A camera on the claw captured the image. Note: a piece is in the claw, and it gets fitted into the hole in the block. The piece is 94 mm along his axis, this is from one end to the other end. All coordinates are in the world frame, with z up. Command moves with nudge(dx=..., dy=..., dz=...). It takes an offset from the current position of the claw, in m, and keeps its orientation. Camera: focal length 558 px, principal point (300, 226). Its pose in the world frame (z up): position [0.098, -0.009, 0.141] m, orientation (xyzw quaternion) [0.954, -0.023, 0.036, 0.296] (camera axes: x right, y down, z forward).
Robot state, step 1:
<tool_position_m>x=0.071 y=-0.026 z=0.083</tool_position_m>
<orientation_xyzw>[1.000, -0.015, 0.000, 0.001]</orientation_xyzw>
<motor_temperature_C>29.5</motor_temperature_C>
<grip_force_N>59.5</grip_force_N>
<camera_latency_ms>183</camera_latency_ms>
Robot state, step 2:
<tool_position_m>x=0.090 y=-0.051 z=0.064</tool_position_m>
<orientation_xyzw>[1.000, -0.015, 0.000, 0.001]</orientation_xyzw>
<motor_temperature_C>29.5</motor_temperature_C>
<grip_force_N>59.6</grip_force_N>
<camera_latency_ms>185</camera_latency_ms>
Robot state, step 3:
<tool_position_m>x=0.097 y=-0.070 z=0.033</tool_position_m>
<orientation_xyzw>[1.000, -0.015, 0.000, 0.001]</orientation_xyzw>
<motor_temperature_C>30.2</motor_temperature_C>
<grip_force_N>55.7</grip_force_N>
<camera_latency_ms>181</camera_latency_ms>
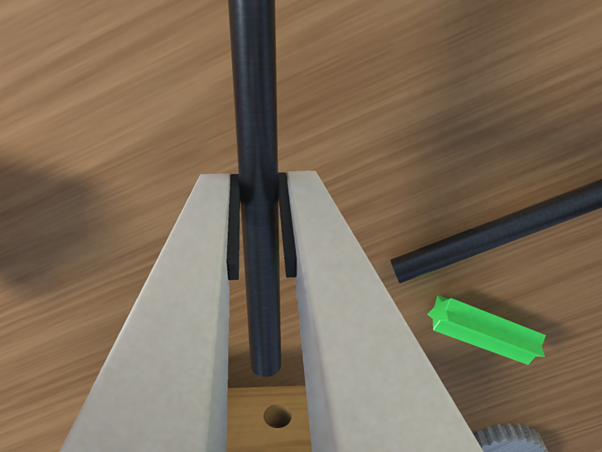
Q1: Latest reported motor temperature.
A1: 30.2 C
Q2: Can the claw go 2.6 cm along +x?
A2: nudge(dx=0.026, dy=0.000, dz=0.000)
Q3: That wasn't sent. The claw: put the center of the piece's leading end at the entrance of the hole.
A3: nudge(dx=0.002, dy=-0.028, dz=-0.005)
